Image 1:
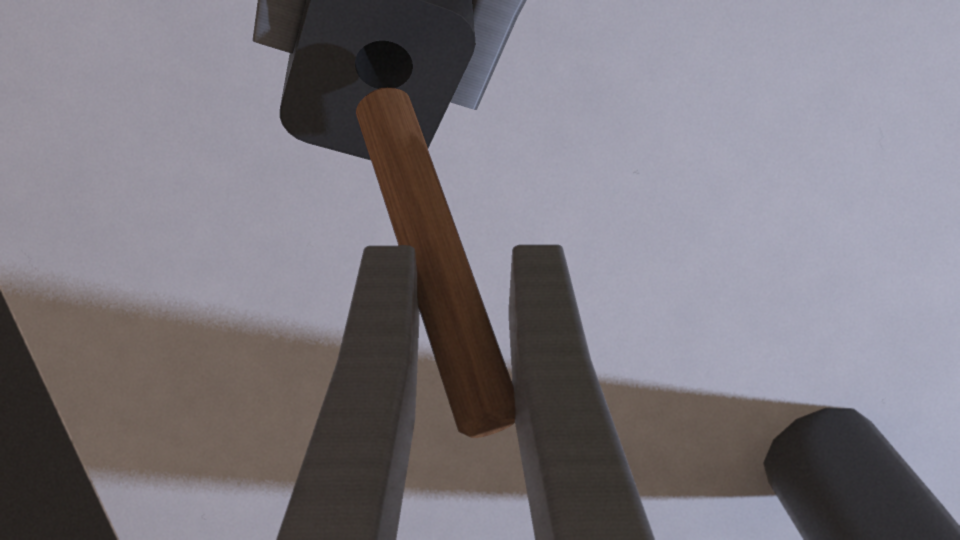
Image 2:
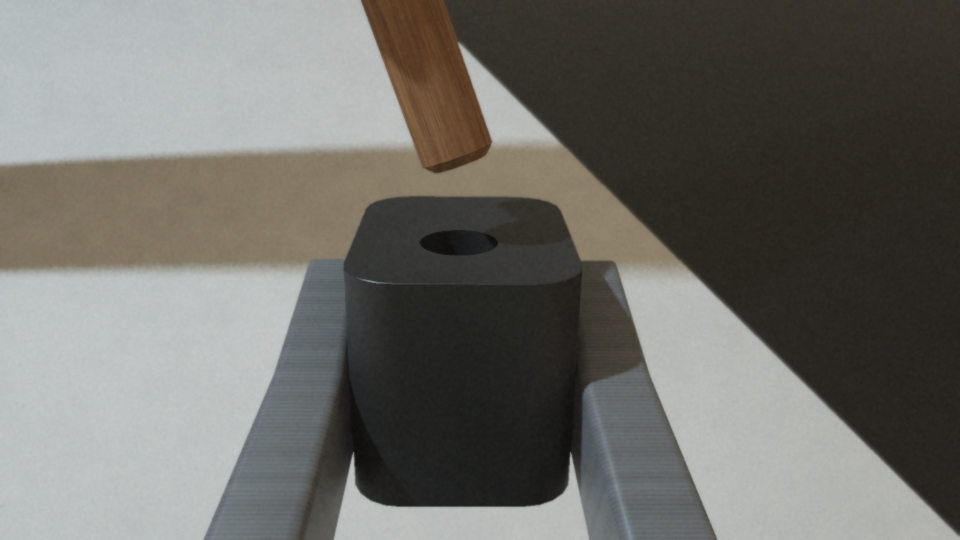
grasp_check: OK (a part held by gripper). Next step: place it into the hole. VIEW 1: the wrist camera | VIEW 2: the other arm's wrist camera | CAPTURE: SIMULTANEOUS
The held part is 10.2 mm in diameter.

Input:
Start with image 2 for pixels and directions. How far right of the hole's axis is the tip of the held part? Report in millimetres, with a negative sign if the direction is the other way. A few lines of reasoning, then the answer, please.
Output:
Leading end at (460, 164), hole at (458, 242)
Gap along the axis ≈ 11.3 mm
Pushed straight in, it lands at (460, 242)
Its miss has a component of 1.5 px right
Scale that way ≈ 7.05 px/mm
Offset = 1.5 / 7.05 = 0.2 mm
Answer: 0.2
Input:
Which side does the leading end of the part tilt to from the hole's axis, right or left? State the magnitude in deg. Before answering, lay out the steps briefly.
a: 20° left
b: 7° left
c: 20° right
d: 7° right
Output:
Leading end at (460, 164)
20 mm back along its center line: (408, 19)
If it were straight, that would be at (461, 10)
The difference has a component of 52.9 px left
At about 7.74 px/mm, that's 52.9 / 7.74 = 6.8 mm
Its rear end leans asin(6.8 / 20) = 20° that way, so its leading end points right
Answer: c
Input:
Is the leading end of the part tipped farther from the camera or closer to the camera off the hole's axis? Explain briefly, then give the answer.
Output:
If it were straight, the part would be seen about 77° from end-on
It's seen about 85° from end-on
Its rear end leans 85 - 77 = 8° farther from the camera, so its leading end points closer to the camera
Answer: closer
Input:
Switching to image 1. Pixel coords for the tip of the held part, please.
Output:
(381, 101)
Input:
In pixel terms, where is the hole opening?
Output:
(384, 65)
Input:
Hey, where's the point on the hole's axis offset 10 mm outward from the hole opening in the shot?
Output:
(382, 97)
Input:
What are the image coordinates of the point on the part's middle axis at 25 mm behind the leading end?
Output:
(420, 215)
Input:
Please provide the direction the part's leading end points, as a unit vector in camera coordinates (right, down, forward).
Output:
[-0.31, -0.86, 0.40]
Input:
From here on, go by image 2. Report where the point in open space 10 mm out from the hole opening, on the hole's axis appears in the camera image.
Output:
(459, 173)
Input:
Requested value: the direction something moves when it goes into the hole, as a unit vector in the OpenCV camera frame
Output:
[-0.01, 0.93, 0.36]
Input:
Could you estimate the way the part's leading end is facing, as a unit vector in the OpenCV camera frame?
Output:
[0.33, 0.92, 0.22]
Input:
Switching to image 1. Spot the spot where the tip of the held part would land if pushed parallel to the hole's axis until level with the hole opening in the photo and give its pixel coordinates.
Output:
(382, 65)
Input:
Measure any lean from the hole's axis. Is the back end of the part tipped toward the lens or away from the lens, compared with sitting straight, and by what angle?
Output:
Away from the lens, 13°
